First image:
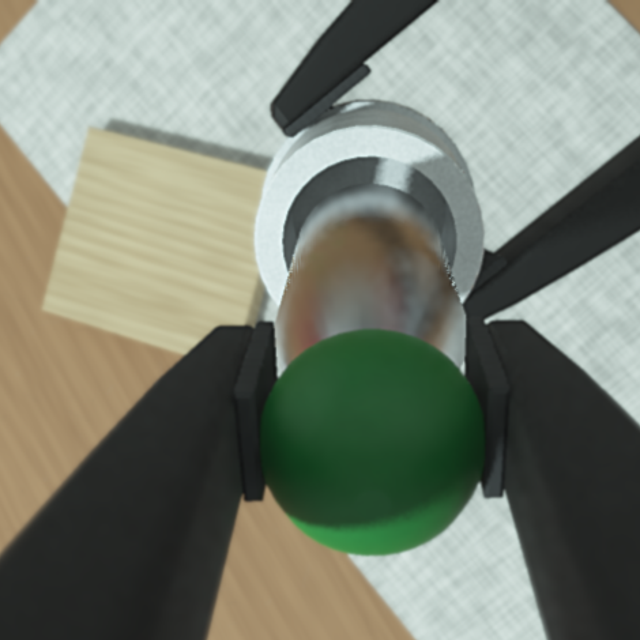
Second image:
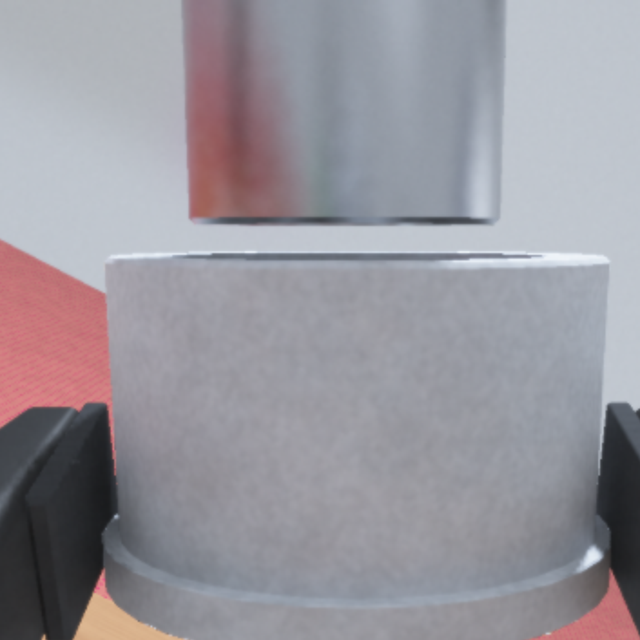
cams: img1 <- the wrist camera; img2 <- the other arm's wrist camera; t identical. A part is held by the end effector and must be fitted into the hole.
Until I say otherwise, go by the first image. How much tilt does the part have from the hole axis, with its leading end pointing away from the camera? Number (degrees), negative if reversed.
0
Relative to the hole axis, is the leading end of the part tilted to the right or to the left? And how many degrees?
0°
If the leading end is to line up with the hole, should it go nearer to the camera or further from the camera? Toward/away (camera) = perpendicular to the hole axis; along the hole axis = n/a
Nearer
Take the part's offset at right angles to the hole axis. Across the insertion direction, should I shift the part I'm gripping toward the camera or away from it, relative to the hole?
I should shift it toward the camera.
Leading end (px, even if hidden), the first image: (369, 255)
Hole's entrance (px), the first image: (369, 245)
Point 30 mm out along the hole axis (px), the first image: (370, 300)
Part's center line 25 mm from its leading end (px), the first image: (370, 303)
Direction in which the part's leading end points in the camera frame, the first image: [0.01, -0.42, 0.91]
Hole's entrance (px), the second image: (357, 255)
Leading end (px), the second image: (345, 224)
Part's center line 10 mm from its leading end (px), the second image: (344, 103)
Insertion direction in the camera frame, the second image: [0.00, 0.97, 0.24]
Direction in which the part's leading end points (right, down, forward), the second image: [0.00, 0.97, 0.23]
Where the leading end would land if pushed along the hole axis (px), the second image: (345, 255)
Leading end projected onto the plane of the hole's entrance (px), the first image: (369, 251)
